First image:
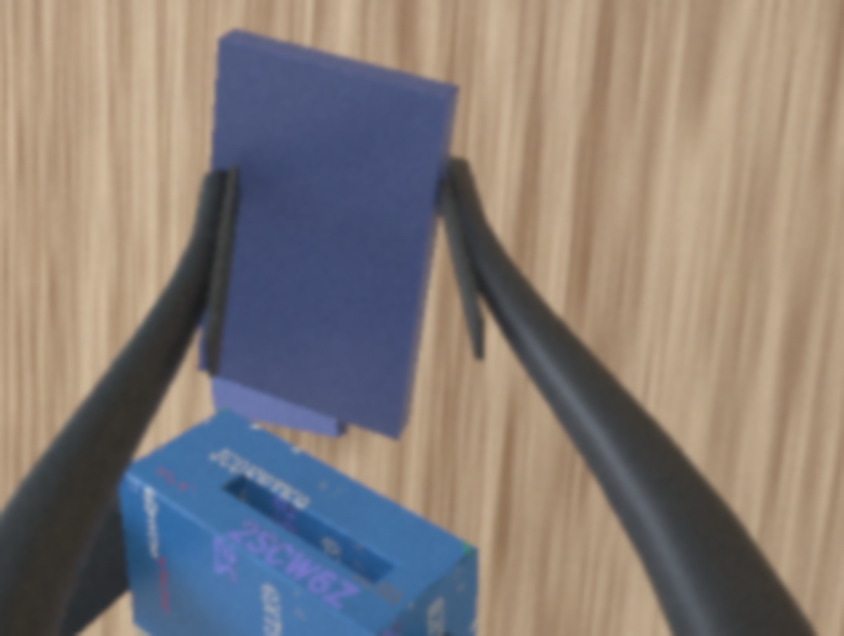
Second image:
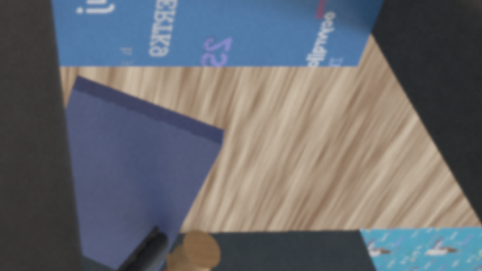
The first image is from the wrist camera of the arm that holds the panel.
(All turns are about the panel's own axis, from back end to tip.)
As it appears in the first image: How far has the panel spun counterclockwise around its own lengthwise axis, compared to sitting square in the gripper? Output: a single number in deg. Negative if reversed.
-25

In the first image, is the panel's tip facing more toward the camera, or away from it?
Away

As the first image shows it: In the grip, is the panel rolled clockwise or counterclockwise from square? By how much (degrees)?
Clockwise, 25°

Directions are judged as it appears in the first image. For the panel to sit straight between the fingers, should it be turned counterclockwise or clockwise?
Counterclockwise
